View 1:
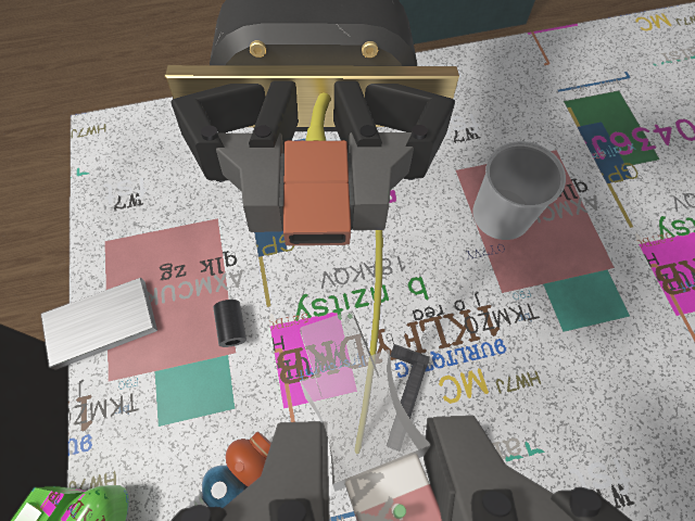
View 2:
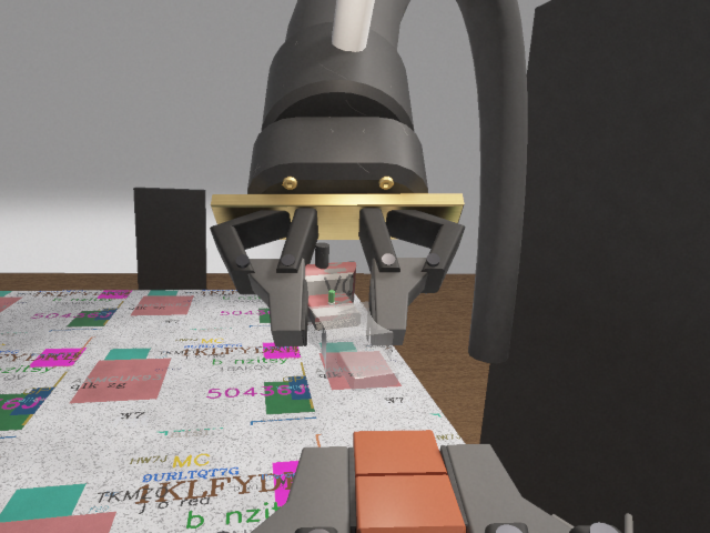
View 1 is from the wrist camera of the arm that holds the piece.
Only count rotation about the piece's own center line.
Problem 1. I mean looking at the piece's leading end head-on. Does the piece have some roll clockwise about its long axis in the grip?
yes

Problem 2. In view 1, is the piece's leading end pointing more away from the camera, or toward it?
away
